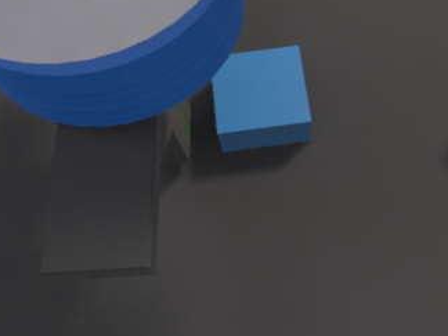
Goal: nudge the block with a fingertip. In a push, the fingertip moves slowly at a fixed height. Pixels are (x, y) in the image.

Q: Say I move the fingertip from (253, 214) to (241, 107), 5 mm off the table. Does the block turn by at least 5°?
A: Yes
